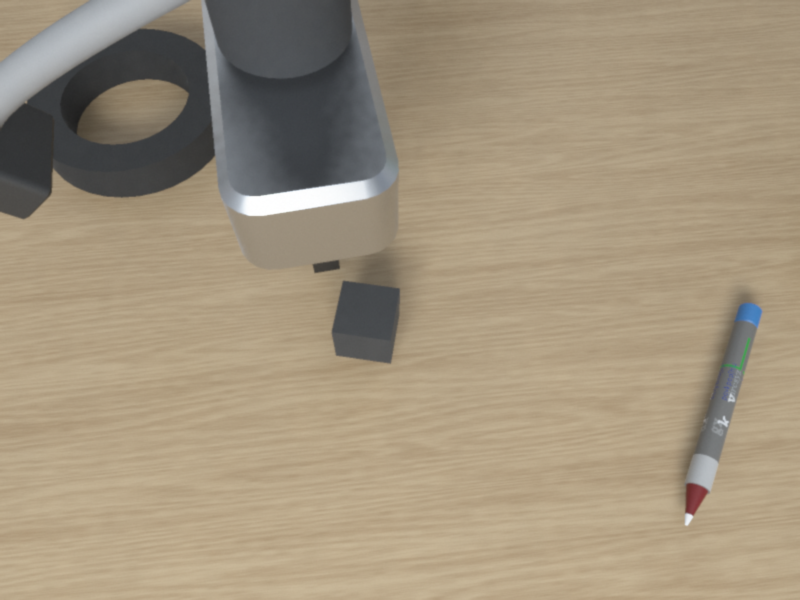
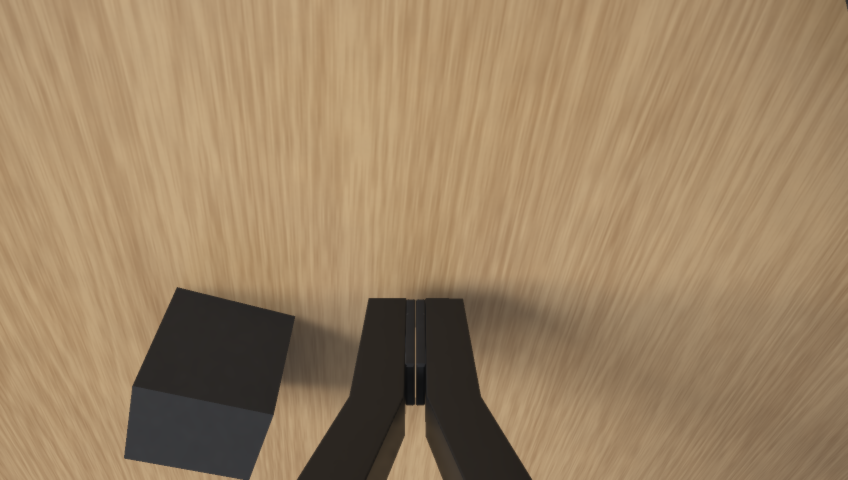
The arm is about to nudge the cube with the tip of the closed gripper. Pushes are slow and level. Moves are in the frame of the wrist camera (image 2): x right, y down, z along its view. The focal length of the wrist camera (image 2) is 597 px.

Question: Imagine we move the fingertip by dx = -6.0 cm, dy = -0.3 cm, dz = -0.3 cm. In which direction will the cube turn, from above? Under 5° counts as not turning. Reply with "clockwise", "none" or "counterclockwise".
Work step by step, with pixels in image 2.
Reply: The push goes from (415, 319) to (156, 309).
In image 2, it goes mostly left.
The center of mass is at (213, 384). Projected to the push's height, it's at (220, 361).
The push's line passes above the center of mass.
Pushing left, above the center of mass, turns it counterclockwise.
Answer: counterclockwise
